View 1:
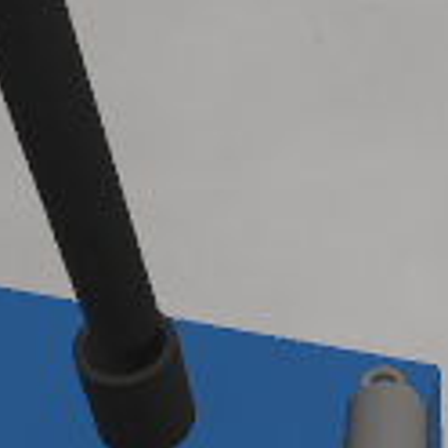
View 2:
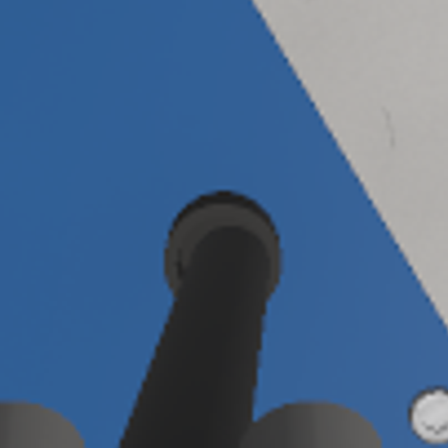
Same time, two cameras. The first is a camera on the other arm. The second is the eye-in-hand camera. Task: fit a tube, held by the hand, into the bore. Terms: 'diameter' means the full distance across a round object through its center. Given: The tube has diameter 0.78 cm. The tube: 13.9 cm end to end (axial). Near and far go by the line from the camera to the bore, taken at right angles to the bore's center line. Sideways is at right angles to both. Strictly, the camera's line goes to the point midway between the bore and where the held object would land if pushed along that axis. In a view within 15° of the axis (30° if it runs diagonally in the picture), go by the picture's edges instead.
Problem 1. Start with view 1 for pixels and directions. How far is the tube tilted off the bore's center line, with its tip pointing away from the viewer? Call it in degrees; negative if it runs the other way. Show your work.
Tip at (124, 323)
30 mm back along its center line: (56, 116)
If it were straight, that would be at (63, 111)
The difference has a component of 3.0 px toward the viewer
At about 6.97 px/mm, that's 3.0 / 6.97 = 0.4 mm
Its back end leans asin(0.4 / 30) = 1° that way, so its tip points away from the viewer
=> +1

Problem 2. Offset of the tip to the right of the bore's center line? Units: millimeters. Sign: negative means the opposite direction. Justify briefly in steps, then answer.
Tip at (124, 323), bore at (124, 343)
Gap along the axis ≈ 2.8 mm
Pushed straight in, it lands at (129, 339)
Its miss has a component of 5.9 px to the right
Scale that way ≈ 9.24 px/mm
Offset = 5.9 / 9.24 = 0.6 mm
=> +0.6
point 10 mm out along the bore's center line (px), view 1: (106, 282)
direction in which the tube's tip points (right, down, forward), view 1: [0.04, 0.63, 0.78]
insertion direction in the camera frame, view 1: [0.02, 0.65, 0.76]
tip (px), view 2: (230, 265)
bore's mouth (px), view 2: (222, 263)
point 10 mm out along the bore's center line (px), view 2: (222, 275)
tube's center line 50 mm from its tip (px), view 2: (210, 344)
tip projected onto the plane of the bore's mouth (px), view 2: (230, 262)

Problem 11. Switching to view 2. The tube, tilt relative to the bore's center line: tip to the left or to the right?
right
